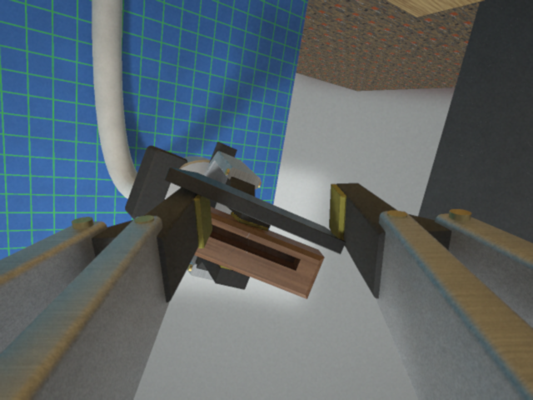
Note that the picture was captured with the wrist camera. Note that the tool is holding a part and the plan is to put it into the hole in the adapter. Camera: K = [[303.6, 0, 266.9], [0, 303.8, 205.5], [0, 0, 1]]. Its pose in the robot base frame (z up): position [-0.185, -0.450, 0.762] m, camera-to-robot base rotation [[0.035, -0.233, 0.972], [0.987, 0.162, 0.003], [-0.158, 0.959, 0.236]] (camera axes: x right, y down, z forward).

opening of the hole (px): (238, 241)
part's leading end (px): (259, 204)
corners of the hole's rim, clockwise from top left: (180, 211), (300, 259), (295, 271), (175, 223)
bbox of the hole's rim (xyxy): [175, 211, 300, 271]
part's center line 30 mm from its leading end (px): (256, 209)
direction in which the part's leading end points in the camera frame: [0.01, -0.06, 1.00]
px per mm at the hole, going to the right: 2.0
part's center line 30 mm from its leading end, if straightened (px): (256, 209)
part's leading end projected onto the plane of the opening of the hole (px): (260, 202)
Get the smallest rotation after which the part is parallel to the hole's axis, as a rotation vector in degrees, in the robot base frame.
[0, 0, 0]
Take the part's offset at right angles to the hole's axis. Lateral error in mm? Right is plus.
11.2 mm
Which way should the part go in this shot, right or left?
It should go left.
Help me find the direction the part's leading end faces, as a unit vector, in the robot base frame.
[0.99, 0.00, 0.17]
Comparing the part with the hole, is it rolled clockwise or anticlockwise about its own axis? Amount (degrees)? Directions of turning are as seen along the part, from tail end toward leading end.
clockwise, 1.3 degrees
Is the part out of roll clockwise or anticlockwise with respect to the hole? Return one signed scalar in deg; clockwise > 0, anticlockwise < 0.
1.3
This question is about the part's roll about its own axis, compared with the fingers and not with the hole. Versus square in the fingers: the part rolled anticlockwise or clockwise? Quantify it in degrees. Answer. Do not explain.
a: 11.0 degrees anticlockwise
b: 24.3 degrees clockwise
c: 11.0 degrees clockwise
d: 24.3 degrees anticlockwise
b
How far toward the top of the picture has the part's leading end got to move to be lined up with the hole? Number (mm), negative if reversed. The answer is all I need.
-19.5
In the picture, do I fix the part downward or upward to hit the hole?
Fix it downward in the picture.
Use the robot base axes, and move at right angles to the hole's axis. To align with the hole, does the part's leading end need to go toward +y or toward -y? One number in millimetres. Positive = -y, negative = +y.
7.9
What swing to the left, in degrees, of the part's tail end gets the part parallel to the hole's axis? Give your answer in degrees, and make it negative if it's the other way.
0.0
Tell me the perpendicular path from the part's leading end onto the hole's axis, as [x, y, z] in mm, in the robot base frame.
[-3.6, -7.9, 20.8]
